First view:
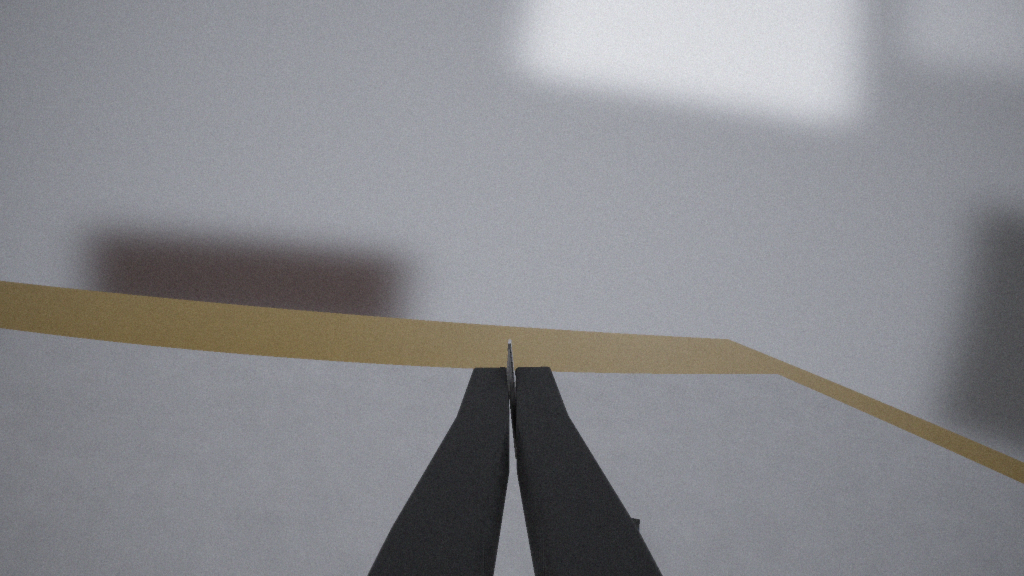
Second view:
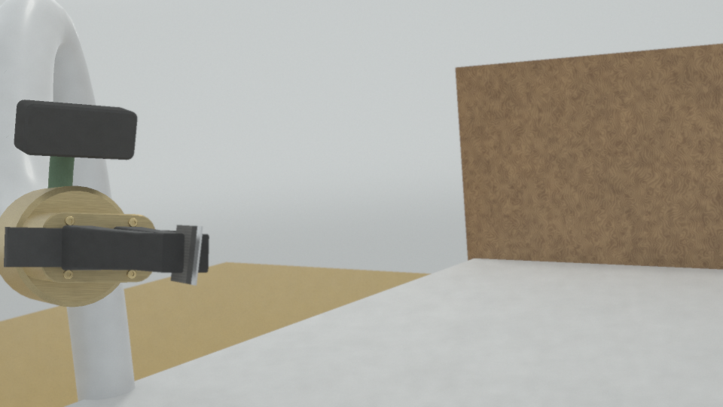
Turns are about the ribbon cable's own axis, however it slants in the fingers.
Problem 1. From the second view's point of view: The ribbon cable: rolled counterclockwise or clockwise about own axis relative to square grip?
clockwise
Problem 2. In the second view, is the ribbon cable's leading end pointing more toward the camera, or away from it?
toward
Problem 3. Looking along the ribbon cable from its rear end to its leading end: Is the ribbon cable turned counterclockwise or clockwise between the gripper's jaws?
counterclockwise
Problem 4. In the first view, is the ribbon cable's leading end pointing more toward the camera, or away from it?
away
